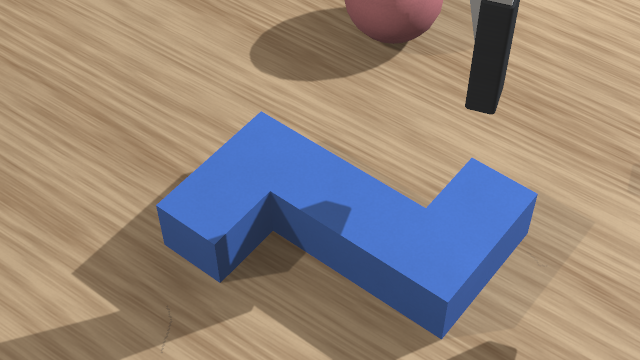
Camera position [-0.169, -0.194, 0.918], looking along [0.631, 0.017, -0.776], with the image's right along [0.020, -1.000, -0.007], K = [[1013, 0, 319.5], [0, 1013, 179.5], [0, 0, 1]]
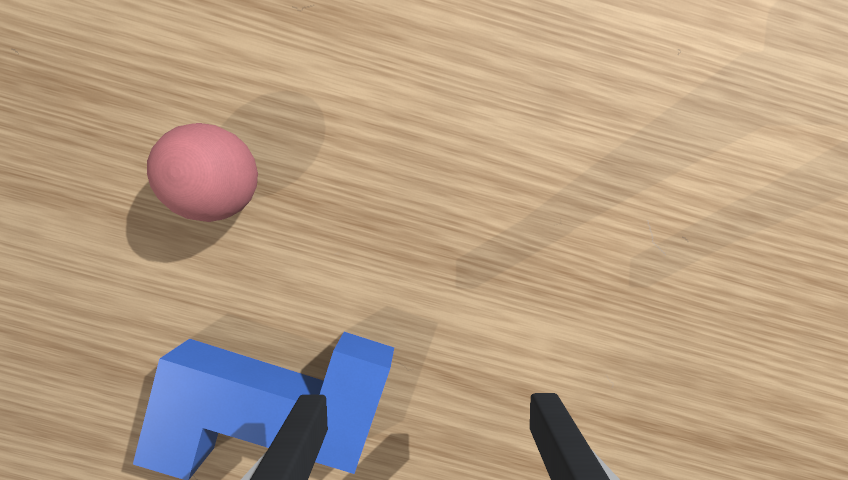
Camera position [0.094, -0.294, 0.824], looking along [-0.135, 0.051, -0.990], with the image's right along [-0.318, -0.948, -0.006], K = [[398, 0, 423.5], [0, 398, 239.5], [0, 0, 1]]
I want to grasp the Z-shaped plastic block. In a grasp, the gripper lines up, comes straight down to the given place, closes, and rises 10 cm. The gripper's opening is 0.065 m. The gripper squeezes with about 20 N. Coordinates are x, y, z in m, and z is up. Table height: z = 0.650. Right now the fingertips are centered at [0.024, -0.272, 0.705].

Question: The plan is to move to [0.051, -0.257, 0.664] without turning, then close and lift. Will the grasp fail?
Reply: Yes.
